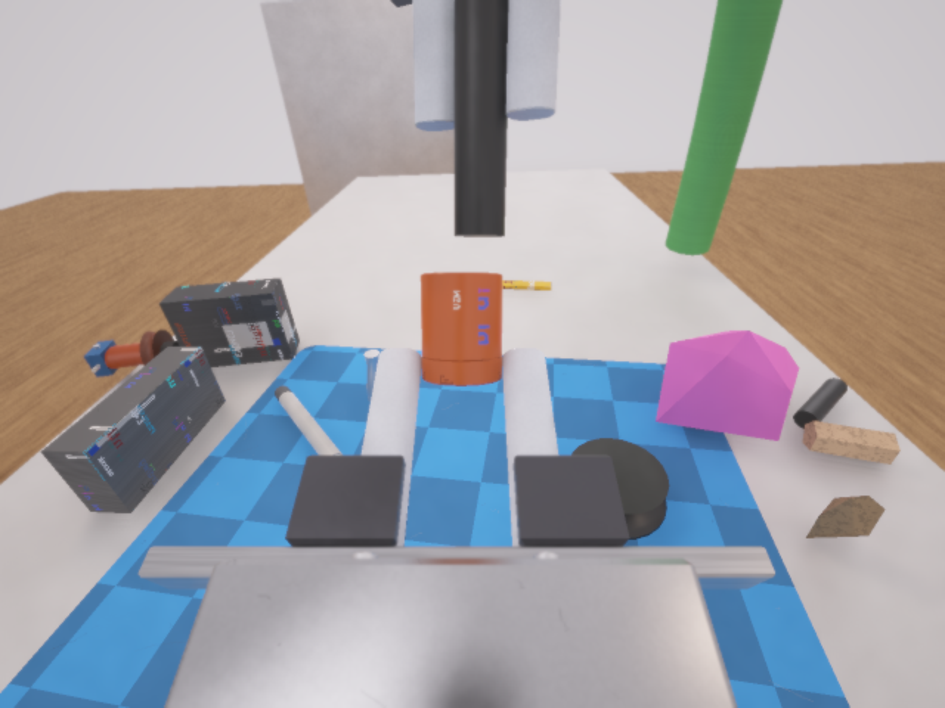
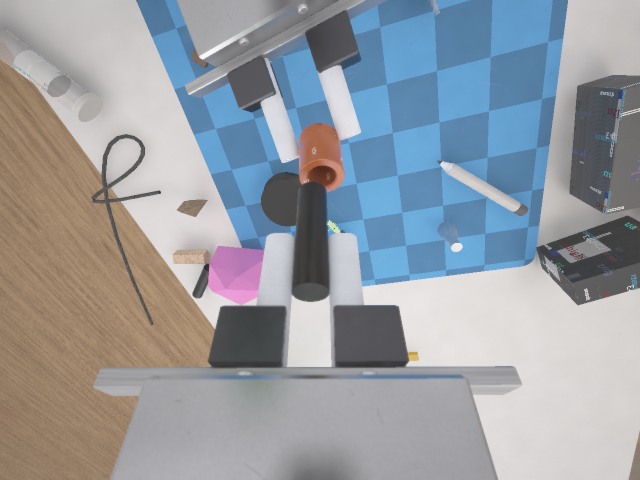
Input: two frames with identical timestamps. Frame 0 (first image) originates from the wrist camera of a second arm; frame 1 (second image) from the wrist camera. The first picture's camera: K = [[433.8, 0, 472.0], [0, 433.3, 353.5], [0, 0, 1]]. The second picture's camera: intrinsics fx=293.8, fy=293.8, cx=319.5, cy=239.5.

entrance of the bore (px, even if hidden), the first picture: (461, 274)
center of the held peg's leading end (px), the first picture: (479, 236)
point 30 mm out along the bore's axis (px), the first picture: (461, 168)
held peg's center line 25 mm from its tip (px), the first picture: (480, 142)
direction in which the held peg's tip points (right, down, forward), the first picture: [-0.01, 0.98, 0.22]
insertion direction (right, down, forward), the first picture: [0.00, 0.99, 0.13]
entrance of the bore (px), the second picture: (322, 177)
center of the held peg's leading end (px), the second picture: (312, 192)
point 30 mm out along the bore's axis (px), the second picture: (325, 221)
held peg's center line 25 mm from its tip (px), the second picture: (311, 229)
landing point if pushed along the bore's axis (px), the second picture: (311, 178)
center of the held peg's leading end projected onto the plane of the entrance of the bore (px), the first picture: (479, 273)
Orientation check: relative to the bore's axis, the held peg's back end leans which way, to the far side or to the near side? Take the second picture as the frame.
near side
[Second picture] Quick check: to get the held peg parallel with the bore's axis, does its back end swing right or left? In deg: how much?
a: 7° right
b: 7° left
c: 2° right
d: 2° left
c
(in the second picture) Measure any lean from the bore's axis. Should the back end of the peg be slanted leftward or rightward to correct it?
It should be slanted rightward.
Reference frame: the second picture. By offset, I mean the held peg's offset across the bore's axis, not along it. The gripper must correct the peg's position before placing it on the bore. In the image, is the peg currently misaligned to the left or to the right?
To the left
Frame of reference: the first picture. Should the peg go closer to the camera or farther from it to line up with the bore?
Farther
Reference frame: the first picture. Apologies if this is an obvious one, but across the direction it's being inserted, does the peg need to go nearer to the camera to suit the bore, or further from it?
further
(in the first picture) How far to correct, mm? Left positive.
5.2 mm
